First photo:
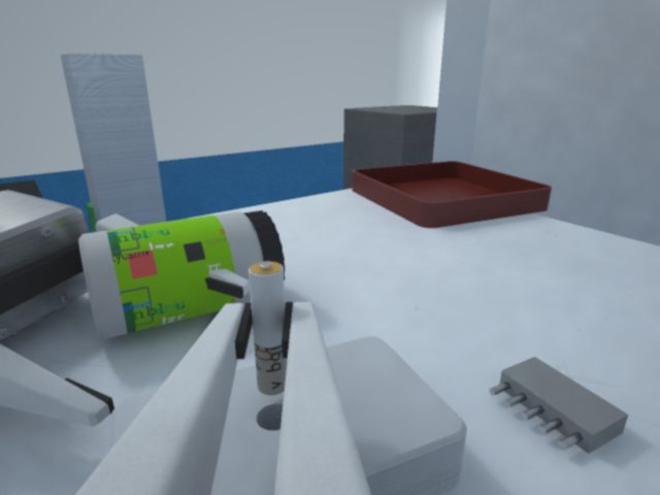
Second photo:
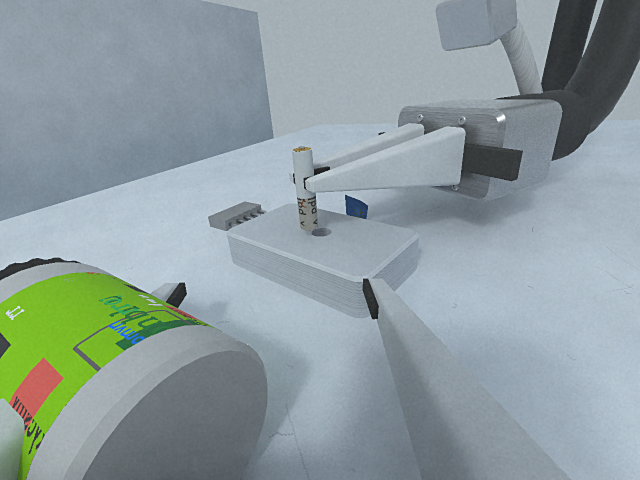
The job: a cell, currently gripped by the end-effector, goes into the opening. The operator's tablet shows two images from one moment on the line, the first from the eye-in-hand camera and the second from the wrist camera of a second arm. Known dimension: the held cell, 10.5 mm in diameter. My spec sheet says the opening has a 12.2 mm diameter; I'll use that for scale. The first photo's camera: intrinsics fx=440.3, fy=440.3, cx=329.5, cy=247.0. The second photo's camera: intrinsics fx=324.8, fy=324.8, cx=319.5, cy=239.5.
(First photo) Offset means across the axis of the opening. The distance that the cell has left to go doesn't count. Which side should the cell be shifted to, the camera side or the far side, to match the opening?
The camera side, 8.1 mm.
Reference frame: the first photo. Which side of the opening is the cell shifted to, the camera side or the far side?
The far side, 8.1 mm.
